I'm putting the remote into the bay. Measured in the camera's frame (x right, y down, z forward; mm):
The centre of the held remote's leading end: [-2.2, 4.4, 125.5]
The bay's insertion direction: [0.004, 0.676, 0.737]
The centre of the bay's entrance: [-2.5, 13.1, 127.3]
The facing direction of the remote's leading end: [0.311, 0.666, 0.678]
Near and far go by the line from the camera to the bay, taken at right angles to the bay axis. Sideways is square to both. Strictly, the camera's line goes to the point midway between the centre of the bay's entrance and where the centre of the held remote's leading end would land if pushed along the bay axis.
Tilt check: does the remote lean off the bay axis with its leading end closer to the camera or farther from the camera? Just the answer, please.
closer
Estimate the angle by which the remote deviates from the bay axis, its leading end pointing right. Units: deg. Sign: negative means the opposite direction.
18
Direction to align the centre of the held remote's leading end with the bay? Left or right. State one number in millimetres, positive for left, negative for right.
0.5
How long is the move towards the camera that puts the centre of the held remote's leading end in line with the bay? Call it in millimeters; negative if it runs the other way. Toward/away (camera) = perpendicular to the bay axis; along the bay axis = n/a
5.2
